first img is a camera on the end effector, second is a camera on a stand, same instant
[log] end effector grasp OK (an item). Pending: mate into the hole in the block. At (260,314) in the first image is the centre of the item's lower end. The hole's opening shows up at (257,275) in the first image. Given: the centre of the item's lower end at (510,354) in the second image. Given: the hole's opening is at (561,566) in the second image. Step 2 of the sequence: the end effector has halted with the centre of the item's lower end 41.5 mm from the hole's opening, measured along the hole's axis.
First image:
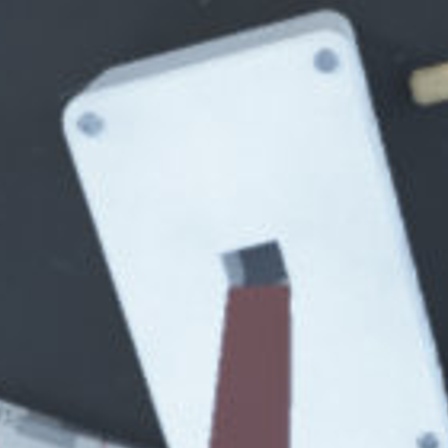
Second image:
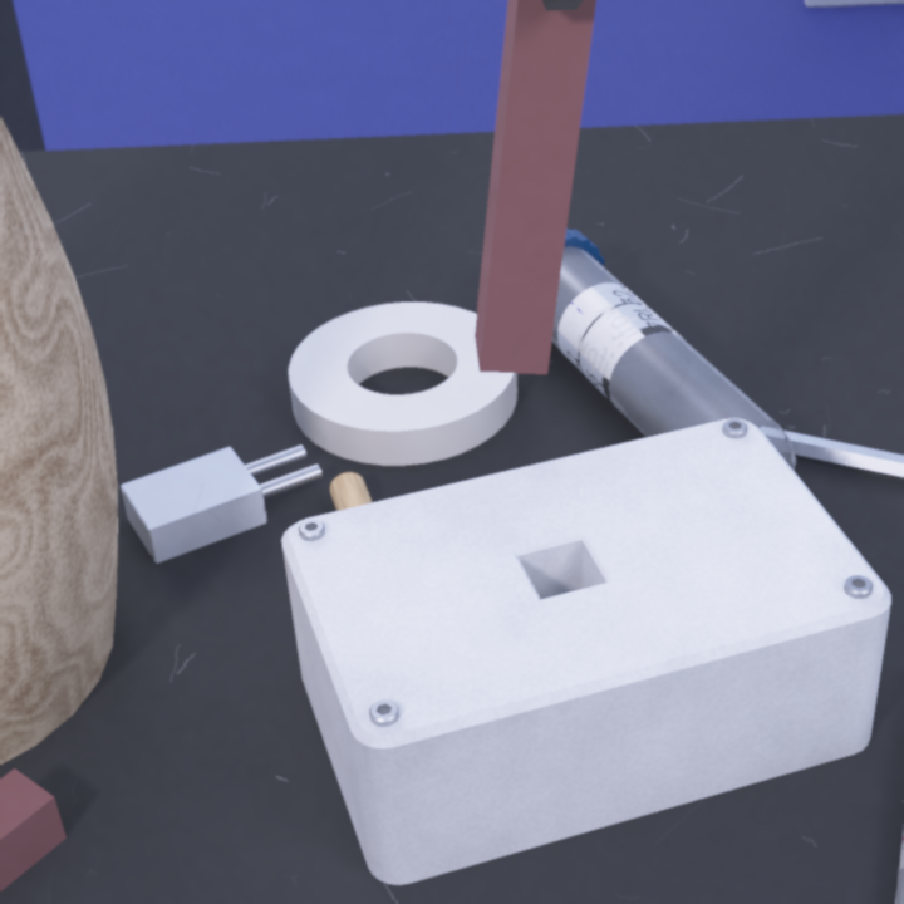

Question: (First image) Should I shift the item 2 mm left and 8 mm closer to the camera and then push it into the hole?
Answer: No. That move goes the wrong way. Tilt the item's rear end 3 degrees left and 7 degrees closer to the camera, pivoting on its leading end. Turn it 14 degrees counterclockwise, as seen from its rear end. Shift the item 2 mm left and 8 mm farther from the camera. Then slide it straight in.
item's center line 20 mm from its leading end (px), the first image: (256,376)
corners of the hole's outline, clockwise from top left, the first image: (220,254), (278,240), (294,295), (236,309)
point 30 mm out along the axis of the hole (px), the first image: (246,330)
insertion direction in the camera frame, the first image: [0.04, -0.28, 0.96]
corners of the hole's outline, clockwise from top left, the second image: (516,553), (581,537), (607,580), (540,597)
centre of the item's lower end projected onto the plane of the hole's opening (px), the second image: (517,557)
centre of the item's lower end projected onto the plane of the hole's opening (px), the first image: (273,240)
